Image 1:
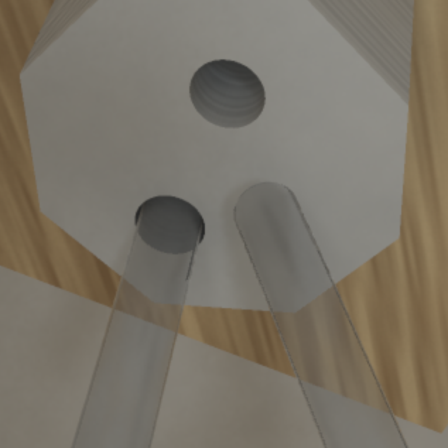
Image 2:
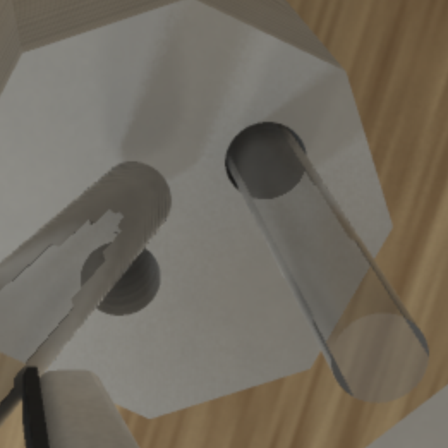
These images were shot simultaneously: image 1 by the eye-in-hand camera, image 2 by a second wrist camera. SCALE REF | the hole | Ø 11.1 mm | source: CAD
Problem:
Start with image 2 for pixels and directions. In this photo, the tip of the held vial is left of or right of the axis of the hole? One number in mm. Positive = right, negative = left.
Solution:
5.0
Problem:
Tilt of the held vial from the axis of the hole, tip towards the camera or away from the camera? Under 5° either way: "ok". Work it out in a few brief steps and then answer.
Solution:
Tip at (134, 198)
50 mm back along its center line: (53, 281)
If it were straight, that would be at (196, 382)
The difference has a component of 122.2 px towards the camera
At about 9.09 px/mm, that's 122.2 / 9.09 = 13.4 mm
Its tail end leans asin(13.4 / 50) = 16° that way, so its tip points away from the camera
So: away
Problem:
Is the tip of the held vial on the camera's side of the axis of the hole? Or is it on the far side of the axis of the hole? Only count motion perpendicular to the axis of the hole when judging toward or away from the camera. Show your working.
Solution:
Image 2: tip at (134, 198), hole at (120, 278)
Image 1: tip at (264, 206), hole at (227, 94)
Let g be the gap along the axis, d the offset away from image 2's camera, and s the offset to the right in image 2
s ≈ 5.0 mm
In image 2 it looks -9.5 mm out along the axis: 0.43 g + 0.9 d - 0.02 s = -9.5
In image 1 it looks 14.2 mm out along the axis: 0.5 g - 0.47 d + 0.72 s = 14.2
Solving: g = 7.9 mm, d = -14.2 mm
So: camera's side
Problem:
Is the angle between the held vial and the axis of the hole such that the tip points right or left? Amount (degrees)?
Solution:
right, 13°
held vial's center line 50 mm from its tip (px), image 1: (362, 438)
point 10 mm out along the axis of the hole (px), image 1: (218, 130)
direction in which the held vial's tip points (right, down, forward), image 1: [-0.34, -0.72, 0.61]
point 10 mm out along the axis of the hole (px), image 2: (129, 310)
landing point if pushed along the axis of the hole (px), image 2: (127, 176)
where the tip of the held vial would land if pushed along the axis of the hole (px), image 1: (269, 177)
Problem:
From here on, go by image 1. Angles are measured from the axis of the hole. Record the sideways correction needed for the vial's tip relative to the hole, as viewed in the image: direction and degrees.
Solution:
Right, 20°
